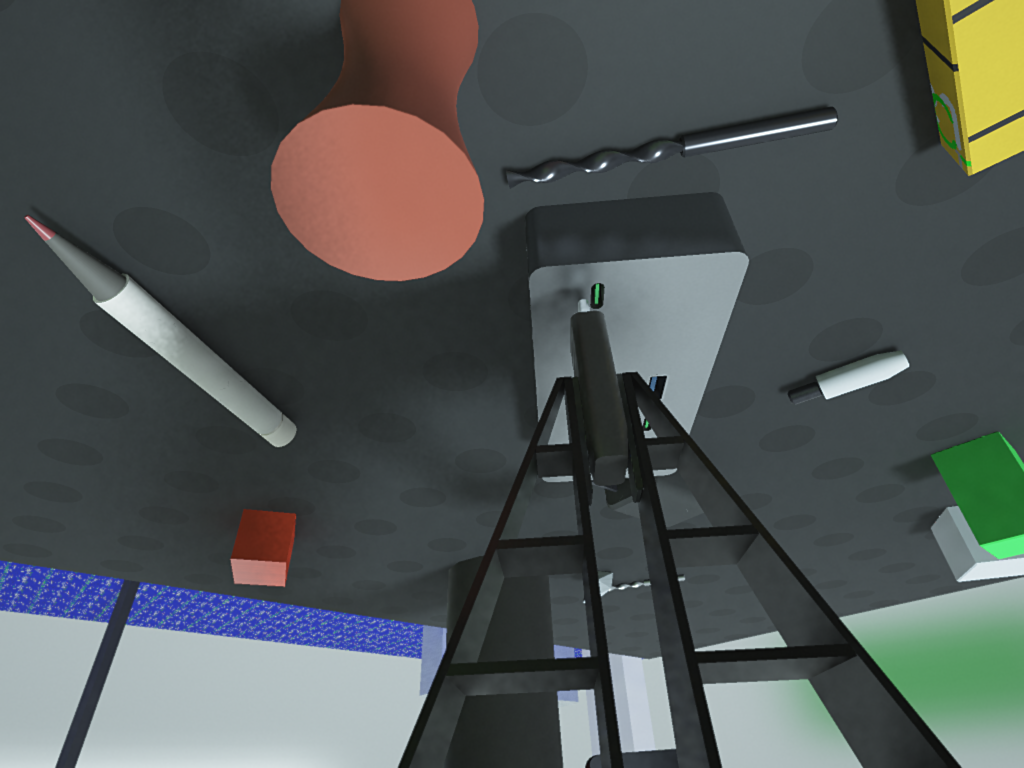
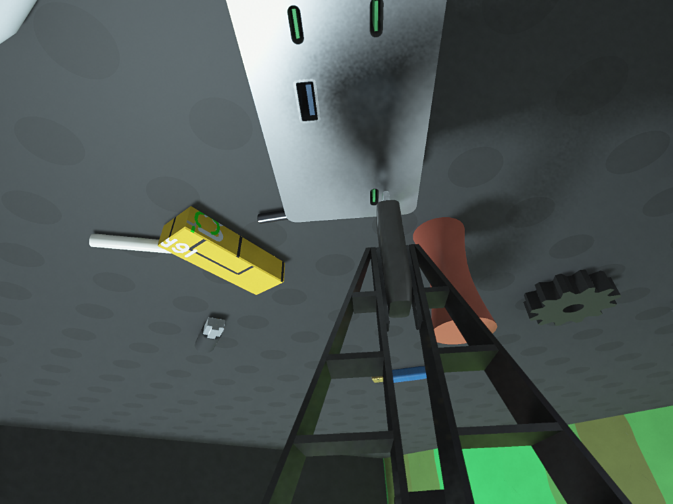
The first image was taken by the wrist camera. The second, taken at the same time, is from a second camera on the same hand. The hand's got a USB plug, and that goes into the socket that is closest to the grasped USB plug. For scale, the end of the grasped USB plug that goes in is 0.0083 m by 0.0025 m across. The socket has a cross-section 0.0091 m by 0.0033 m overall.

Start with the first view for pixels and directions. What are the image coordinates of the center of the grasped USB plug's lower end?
(582, 310)
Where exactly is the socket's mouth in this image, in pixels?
(597, 296)
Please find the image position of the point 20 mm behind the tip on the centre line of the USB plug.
(593, 374)
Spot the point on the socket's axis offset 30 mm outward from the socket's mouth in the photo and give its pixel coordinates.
(614, 398)
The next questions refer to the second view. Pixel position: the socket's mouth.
(374, 197)
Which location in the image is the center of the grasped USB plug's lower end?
(385, 198)
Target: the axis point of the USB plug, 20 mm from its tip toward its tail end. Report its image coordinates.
(391, 243)
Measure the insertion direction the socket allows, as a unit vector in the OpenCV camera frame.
[-0.03, -0.80, 0.60]
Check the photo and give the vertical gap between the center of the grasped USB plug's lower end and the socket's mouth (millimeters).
3
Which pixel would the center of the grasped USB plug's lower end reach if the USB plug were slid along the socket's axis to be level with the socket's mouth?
(384, 192)
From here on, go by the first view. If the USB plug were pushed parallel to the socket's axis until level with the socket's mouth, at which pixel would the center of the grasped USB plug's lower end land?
(581, 302)
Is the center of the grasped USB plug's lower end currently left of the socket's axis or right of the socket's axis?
left
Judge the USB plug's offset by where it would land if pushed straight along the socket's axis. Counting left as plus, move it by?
-4 mm
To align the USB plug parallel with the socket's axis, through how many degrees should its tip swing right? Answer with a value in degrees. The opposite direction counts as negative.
1
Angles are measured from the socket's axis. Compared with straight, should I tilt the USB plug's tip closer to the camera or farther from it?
Closer to the camera.
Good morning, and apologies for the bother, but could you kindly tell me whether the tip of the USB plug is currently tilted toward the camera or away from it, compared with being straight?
Away
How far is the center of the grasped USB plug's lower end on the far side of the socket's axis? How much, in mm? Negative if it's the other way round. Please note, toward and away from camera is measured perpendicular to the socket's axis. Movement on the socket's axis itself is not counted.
1
